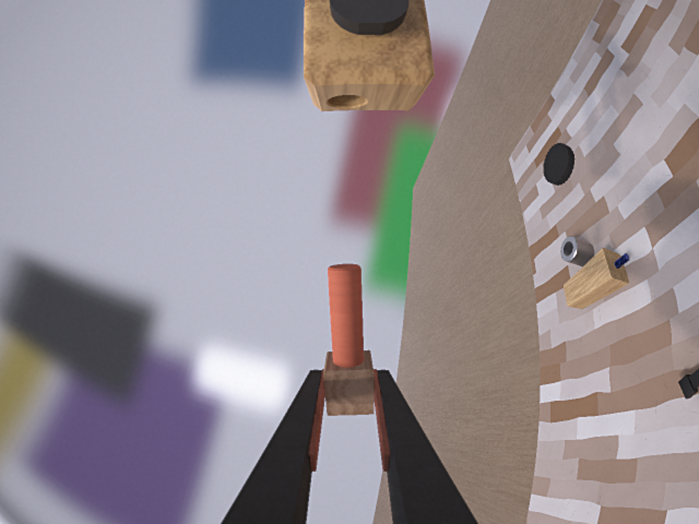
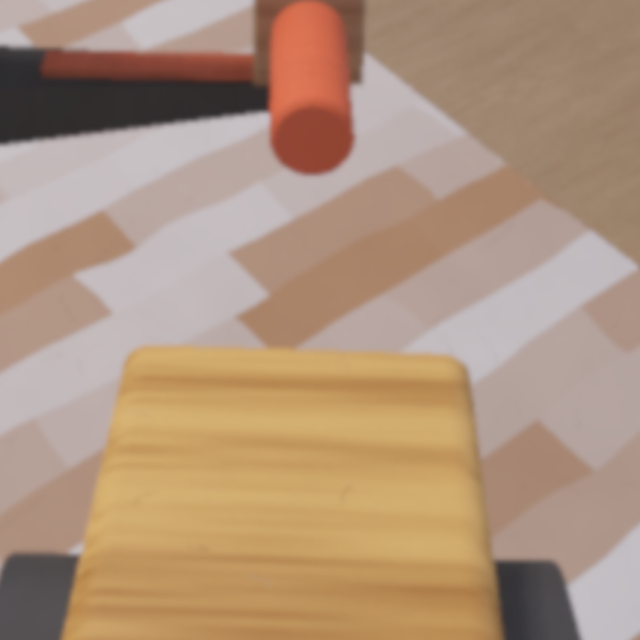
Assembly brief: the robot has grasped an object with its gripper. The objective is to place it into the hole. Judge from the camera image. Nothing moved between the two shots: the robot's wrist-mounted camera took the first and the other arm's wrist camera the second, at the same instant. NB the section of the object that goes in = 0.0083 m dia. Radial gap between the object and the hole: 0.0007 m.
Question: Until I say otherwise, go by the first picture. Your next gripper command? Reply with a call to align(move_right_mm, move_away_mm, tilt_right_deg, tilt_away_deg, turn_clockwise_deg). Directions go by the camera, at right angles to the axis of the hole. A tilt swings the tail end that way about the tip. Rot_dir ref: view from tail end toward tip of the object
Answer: align(2.0, 2.1, -1, 2, 0)

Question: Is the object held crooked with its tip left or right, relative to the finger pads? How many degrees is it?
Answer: Left, 2°
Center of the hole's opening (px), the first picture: (346, 102)
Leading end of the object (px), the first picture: (344, 266)
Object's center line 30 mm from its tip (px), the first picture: (349, 374)
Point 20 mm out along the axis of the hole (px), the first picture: (349, 178)
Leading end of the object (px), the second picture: (312, 140)
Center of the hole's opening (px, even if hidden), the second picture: (329, 437)
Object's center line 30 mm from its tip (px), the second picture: (308, 20)
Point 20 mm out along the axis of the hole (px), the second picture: (331, 282)
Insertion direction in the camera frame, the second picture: [-0.06, 0.42, -0.91]
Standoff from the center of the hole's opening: 41.6 mm
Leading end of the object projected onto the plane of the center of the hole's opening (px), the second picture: (301, 414)
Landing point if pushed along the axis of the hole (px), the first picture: (338, 99)
